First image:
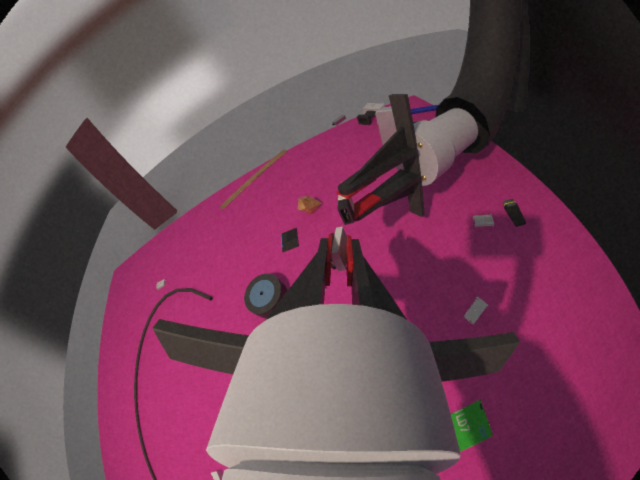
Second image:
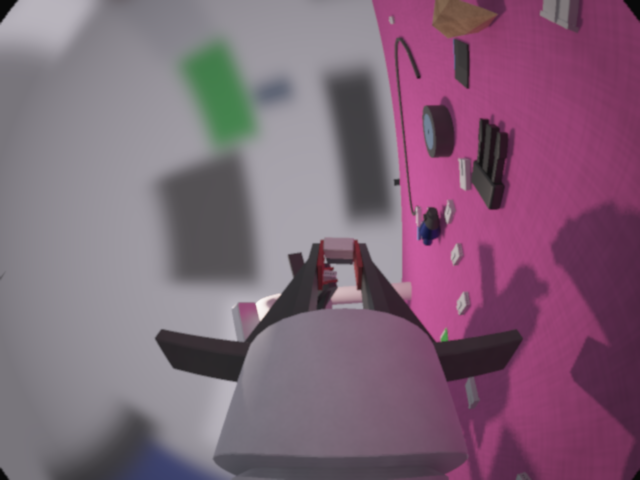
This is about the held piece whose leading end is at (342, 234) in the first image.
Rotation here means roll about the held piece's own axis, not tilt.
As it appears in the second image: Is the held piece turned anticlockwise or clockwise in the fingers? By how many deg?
Clockwise, 21°
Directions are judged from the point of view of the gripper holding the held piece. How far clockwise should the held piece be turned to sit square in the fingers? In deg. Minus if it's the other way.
21
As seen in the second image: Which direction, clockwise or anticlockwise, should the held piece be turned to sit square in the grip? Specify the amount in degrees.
Anticlockwise, 21°
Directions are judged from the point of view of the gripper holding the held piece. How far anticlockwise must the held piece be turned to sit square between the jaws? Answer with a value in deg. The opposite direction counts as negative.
-21
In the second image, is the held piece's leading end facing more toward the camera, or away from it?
Toward
